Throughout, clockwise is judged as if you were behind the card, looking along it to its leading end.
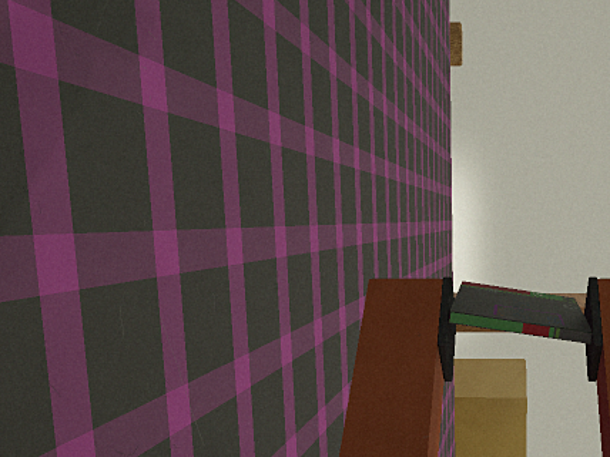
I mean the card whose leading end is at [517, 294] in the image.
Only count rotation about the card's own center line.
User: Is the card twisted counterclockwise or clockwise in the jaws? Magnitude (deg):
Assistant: clockwise, 9°
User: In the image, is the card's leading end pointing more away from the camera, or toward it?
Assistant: away
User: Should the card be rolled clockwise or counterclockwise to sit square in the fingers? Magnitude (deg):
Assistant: counterclockwise, 9°
